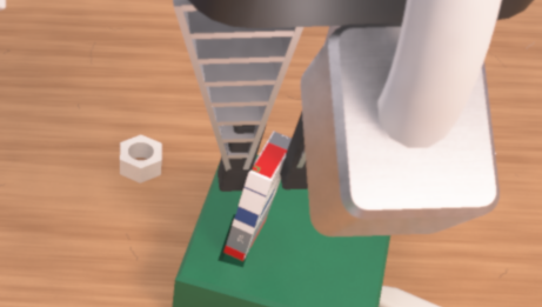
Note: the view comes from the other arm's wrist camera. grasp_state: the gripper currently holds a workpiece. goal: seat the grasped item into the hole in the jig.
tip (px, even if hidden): [244, 236]
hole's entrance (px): [238, 239]
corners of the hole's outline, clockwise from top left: [233, 213], [258, 220], [243, 267], [217, 260]
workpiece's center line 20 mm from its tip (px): [256, 203]
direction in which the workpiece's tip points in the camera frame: [-0.06, 0.61, 0.79]
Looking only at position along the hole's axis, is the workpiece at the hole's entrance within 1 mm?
yes
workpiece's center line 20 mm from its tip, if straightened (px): [251, 202]
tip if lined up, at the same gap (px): [238, 239]
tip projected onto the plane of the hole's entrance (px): [244, 237]
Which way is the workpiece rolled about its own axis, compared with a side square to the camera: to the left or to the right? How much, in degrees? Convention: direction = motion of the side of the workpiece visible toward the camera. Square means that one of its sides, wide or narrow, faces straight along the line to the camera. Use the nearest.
8° left
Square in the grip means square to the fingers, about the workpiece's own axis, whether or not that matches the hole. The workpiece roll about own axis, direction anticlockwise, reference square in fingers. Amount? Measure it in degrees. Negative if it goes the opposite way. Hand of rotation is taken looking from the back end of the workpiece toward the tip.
-31
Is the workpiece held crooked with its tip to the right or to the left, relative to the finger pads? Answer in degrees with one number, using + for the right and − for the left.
-4
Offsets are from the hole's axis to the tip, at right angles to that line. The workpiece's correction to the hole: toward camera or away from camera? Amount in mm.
Toward camera, 1.7 mm.
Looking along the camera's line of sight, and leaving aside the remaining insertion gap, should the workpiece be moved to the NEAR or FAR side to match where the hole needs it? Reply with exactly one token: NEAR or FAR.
NEAR
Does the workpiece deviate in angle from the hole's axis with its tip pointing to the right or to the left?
left
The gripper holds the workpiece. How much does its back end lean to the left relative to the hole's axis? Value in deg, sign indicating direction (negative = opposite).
-4
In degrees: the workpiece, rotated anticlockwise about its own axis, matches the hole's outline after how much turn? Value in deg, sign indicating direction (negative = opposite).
9
